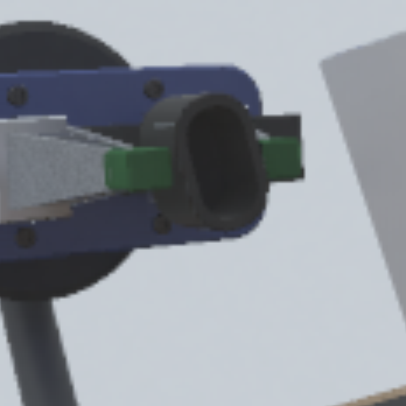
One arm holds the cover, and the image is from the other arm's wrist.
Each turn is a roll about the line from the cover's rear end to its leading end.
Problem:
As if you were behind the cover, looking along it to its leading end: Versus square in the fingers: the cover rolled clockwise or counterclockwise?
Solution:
Clockwise
